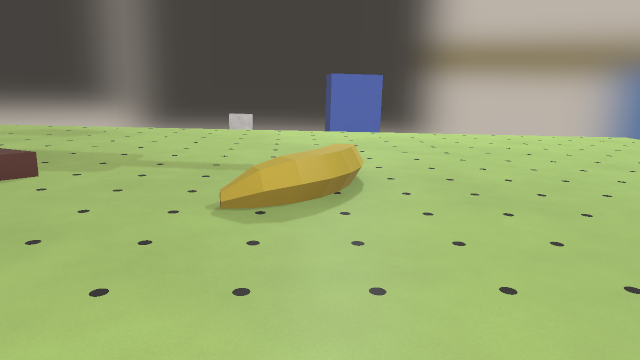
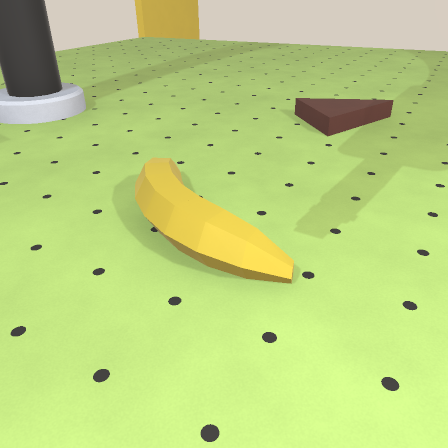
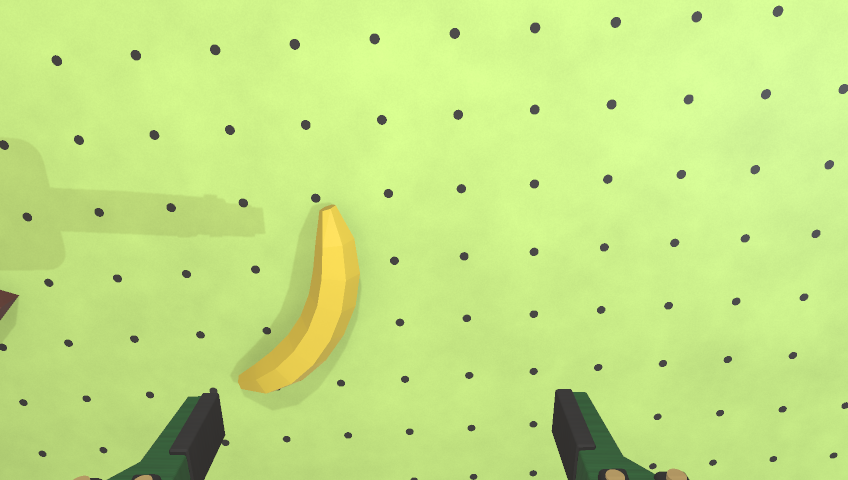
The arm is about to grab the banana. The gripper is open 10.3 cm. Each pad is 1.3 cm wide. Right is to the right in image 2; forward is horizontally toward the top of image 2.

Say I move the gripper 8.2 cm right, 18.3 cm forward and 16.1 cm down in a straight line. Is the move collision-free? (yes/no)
no
